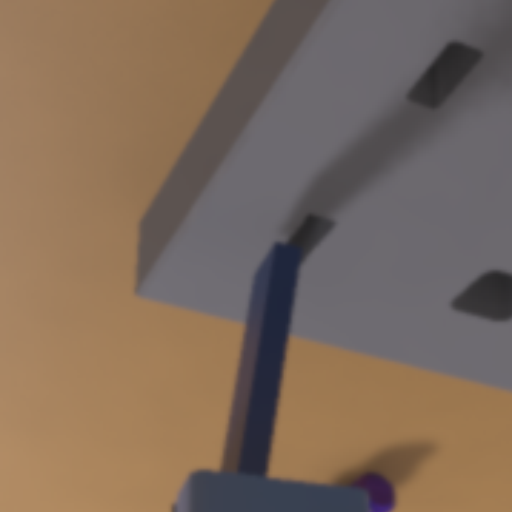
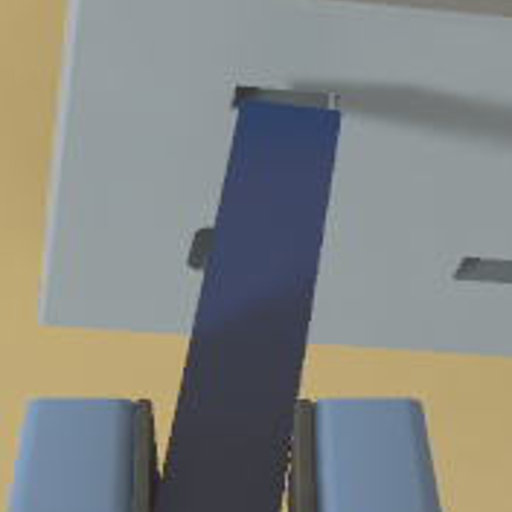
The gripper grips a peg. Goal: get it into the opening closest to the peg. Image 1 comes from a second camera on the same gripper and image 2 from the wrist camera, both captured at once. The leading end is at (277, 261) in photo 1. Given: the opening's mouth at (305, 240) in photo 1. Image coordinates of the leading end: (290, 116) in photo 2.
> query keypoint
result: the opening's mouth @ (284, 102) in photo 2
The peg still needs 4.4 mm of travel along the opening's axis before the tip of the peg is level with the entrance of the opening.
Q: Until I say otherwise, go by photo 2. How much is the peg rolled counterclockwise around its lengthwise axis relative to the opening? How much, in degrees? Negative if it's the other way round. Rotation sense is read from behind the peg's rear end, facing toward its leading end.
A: 9
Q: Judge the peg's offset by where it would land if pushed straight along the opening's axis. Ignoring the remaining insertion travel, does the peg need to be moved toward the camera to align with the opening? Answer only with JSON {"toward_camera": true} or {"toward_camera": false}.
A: {"toward_camera": false}
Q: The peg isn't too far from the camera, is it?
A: No, it isn't.
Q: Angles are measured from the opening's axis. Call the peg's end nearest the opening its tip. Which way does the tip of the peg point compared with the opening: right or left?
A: Right
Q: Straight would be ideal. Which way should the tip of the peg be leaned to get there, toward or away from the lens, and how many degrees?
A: Toward the lens, 7°
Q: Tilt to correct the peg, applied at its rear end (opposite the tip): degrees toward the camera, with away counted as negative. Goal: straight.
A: -7°
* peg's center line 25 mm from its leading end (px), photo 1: (247, 447)
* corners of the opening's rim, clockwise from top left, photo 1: (309, 214), (337, 222), (301, 265), (274, 258)
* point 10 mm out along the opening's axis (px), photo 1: (307, 304)
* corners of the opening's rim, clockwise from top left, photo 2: (237, 86), (338, 95), (330, 118), (230, 109)
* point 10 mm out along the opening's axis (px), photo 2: (286, 188)
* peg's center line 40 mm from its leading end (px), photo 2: (221, 494)
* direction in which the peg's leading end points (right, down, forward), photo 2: [0.16, -0.78, 0.61]
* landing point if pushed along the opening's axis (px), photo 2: (289, 79)
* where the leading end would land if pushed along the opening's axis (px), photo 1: (277, 234)
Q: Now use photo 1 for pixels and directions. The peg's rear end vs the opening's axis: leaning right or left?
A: left
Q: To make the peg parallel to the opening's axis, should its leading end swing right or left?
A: left
